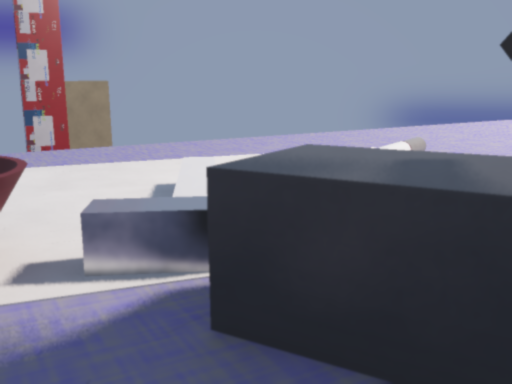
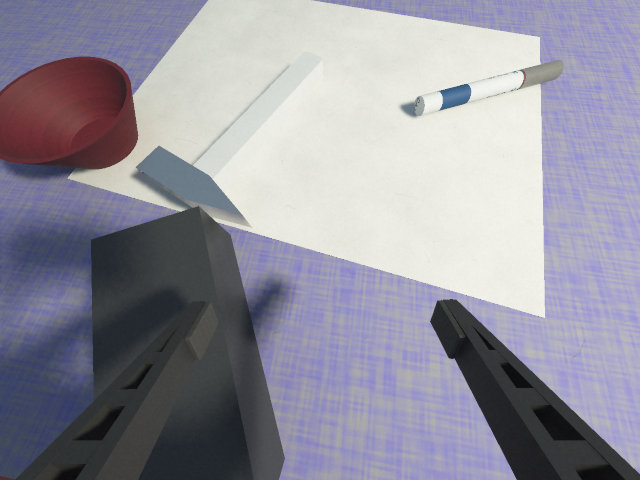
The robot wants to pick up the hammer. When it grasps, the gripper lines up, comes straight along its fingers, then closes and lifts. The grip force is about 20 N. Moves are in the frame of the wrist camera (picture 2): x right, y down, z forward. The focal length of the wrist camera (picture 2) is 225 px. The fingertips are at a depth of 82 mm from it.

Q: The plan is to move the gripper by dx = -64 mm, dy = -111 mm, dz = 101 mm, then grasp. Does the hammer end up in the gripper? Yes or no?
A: No

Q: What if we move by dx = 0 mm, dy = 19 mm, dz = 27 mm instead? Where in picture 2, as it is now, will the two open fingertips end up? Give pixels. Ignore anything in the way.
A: [241, 332] and [404, 331]

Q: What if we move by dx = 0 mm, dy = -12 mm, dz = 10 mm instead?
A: [226, 276] and [420, 274]

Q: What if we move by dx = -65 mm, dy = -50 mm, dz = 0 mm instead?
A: [38, 174] and [253, 171]
